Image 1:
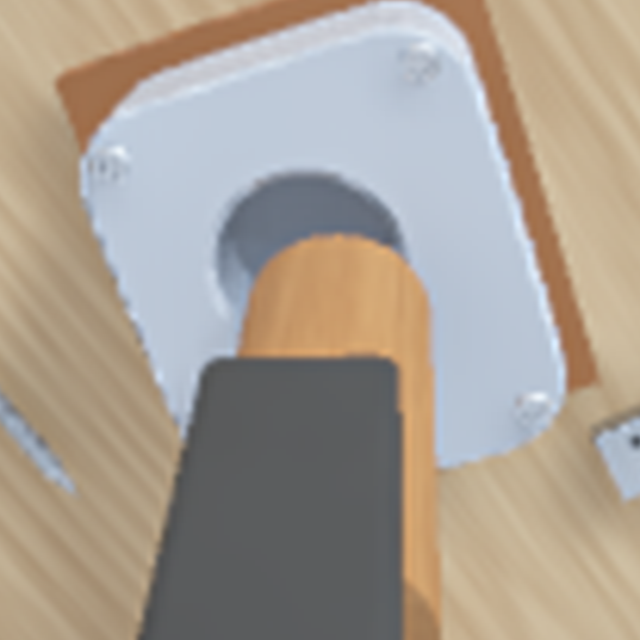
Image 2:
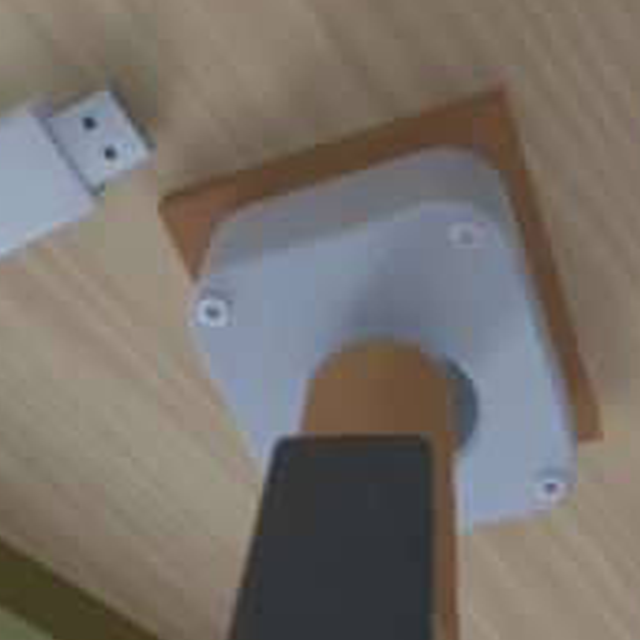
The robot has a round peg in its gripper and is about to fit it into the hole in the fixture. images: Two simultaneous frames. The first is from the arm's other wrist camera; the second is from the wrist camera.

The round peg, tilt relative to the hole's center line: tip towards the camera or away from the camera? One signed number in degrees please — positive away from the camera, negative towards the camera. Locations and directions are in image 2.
6
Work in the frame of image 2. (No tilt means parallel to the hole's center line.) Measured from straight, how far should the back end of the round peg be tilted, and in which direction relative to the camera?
6°, away from the camera
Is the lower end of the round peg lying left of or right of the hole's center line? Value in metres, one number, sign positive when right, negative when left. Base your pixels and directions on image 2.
-0.0045
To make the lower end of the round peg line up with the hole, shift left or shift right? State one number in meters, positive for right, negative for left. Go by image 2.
0.0045
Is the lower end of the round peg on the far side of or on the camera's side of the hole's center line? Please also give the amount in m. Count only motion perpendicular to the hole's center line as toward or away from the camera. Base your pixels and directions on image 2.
Camera's side, 0.0046 m
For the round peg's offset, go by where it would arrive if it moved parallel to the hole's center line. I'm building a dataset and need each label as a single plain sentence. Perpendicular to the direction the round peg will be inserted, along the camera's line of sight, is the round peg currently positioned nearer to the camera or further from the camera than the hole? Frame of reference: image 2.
It is positioned nearer to the camera.
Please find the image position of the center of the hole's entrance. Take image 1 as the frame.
(305,266)
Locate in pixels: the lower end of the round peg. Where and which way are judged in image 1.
(338,319)
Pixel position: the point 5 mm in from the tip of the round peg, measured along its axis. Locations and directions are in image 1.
(337,338)
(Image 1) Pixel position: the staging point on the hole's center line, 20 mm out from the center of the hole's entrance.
(294,327)
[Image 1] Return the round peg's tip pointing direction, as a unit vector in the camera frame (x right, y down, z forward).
[0.01, -0.51, 0.86]
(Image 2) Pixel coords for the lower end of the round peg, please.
(379,405)
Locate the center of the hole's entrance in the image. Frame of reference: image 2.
(407,413)
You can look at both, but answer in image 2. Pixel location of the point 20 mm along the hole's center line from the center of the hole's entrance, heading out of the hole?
(405,491)
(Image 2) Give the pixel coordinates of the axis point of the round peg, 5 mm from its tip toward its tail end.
(377,421)
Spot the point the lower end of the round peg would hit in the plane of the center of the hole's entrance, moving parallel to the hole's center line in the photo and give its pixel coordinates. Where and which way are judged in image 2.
(380,387)
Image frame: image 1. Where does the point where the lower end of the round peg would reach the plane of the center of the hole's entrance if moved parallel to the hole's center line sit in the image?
(340,304)
